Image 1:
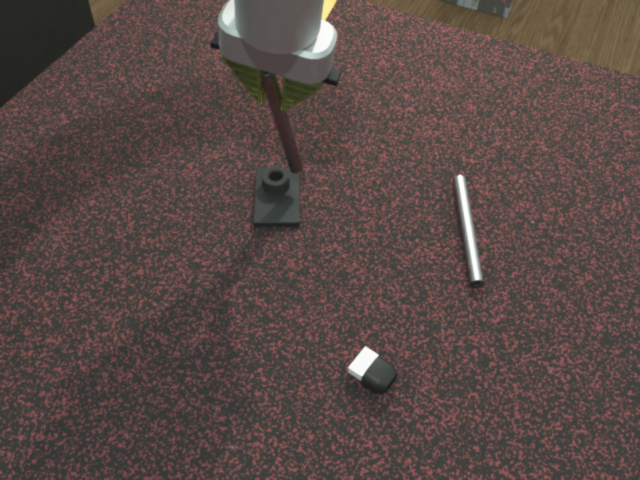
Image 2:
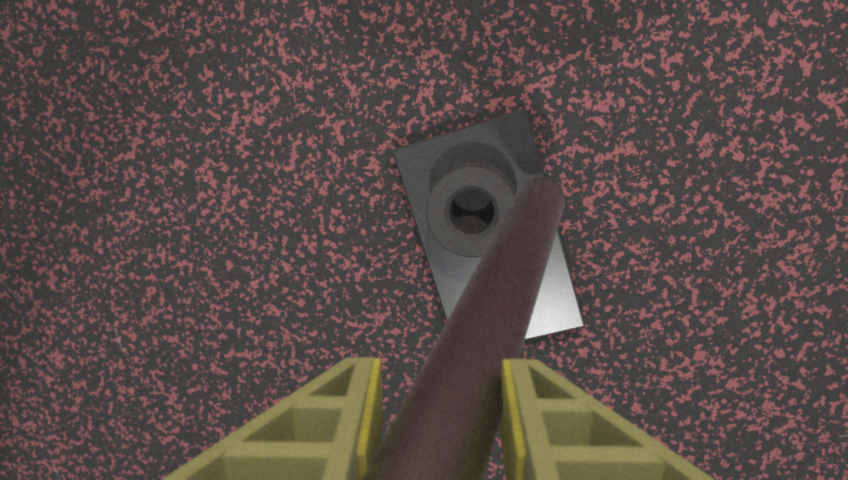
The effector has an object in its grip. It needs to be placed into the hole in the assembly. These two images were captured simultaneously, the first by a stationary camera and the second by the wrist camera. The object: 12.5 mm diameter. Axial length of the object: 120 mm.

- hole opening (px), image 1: [275, 175]
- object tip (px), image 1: [296, 168]
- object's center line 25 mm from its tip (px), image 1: [291, 150]
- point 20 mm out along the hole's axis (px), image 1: [274, 159]
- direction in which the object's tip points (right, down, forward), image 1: [0.16, 0.53, 0.83]
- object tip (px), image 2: [540, 200]
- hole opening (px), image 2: [471, 213]
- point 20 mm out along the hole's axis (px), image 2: [464, 228]
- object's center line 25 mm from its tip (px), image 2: [525, 236]
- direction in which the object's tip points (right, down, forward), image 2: [0.30, -0.37, 0.88]
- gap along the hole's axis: 9.4 mm
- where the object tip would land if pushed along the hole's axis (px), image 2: [539, 194]
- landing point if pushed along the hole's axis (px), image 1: [296, 175]

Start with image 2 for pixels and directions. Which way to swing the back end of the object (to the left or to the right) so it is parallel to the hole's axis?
right

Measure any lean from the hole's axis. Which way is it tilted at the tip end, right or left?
right

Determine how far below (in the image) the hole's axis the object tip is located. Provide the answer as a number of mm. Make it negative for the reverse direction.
-5.8

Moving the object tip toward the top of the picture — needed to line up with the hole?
no

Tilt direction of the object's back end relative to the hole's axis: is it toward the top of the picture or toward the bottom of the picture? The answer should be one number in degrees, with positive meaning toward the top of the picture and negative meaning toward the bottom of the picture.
-9

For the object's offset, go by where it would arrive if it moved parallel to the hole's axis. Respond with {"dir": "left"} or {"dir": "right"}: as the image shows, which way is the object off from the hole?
{"dir": "right"}

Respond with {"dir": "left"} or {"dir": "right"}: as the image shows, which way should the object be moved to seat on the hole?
{"dir": "left"}
